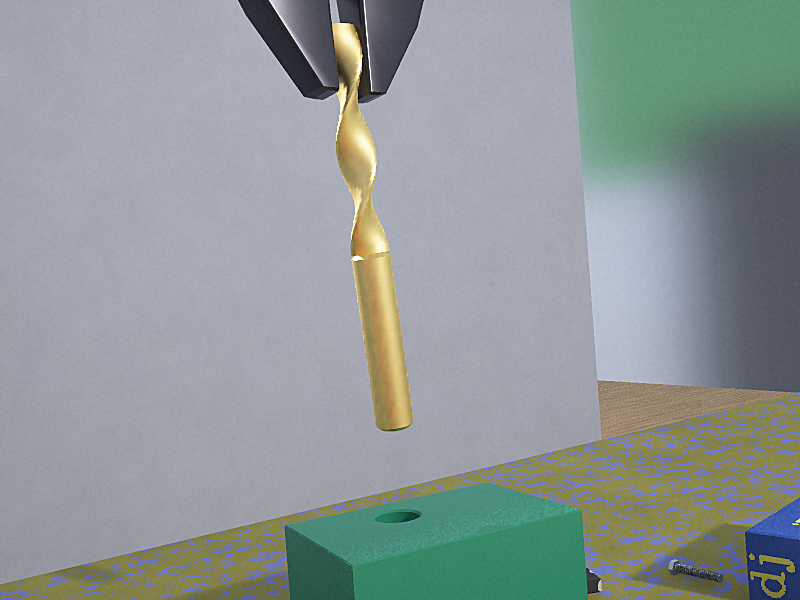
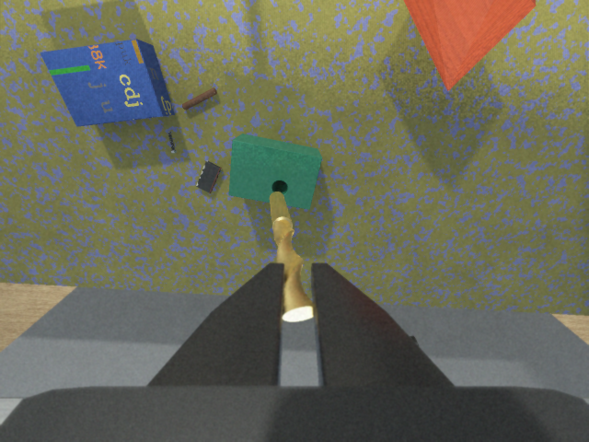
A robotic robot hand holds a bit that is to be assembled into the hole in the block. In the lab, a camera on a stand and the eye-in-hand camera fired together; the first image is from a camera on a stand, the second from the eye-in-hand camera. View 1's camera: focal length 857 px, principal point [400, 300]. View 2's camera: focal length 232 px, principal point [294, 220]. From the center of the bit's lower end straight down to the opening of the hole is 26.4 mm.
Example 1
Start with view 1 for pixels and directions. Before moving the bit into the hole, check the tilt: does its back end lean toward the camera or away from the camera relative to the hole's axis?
toward
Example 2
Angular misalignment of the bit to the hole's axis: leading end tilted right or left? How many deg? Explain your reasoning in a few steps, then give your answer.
Leading end at [395, 426]
50 mm back along its center line: [371, 258]
If it were straight, that would be at [382, 256]
The difference has a component of 11.1 px left
At about 3.47 px/mm, that's 11.1 / 3.47 = 3.2 mm
Its back end leans asin(3.2 / 50) = 4° that way, so its leading end points right
=> 4° right
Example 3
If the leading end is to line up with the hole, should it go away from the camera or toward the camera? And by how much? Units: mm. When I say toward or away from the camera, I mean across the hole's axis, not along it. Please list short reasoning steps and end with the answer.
View 1: leading end at [395, 426], hole at [397, 515]
View 2: leading end at [276, 198], hole at [279, 188]
Let g be the gap along the axis, d the offset away from view 1's camera, and s the offset to the right in view 1
s ≈ 1.5 mm
In view 1 it looks 25.3 mm out along the axis: 0.97 g + 0.26 d = 25.3
In view 2 it looks 7.8 mm out along the axis: 0.33 g + 0.83 d - 0.44 s = 7.8
Solving: g = 26.1 mm, d = -0.2 mm
=> 0.2 mm away
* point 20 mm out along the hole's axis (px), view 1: [391, 448]
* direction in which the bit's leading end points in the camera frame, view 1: [0.14, 0.98, 0.15]
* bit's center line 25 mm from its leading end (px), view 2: [279, 210]
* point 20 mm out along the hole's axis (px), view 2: [278, 196]
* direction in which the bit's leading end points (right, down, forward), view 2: [-0.13, -0.40, 0.91]
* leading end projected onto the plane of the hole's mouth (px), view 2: [278, 186]
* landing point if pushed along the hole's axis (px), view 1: [402, 515]
